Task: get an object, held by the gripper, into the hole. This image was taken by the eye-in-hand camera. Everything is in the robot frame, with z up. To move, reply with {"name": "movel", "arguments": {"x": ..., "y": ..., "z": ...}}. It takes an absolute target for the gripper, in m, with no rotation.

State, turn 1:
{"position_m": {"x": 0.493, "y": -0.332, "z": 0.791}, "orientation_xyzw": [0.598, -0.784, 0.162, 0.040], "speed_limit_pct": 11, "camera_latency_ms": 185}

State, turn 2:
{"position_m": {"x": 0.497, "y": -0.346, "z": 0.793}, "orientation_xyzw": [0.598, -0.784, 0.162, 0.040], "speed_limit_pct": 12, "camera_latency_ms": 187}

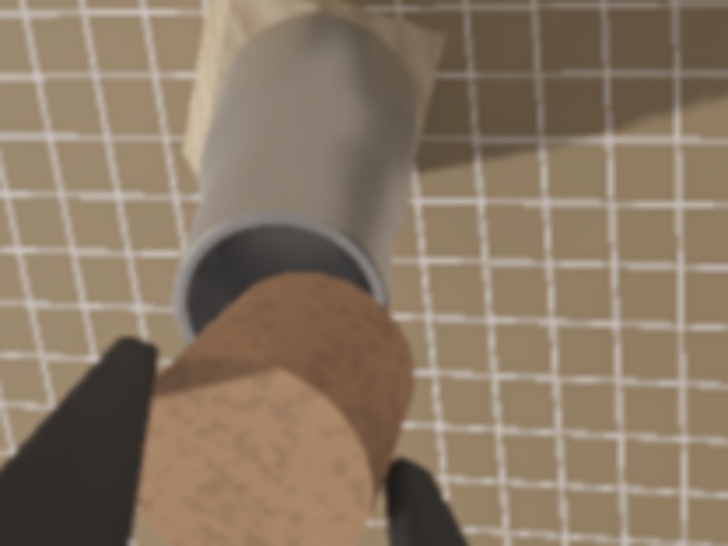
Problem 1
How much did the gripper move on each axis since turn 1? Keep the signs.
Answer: {"x": 0.004, "y": -0.014, "z": 0.002}

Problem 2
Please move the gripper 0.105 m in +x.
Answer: {"name": "movel", "arguments": {"x": 0.602, "y": -0.346, "z": 0.793}}
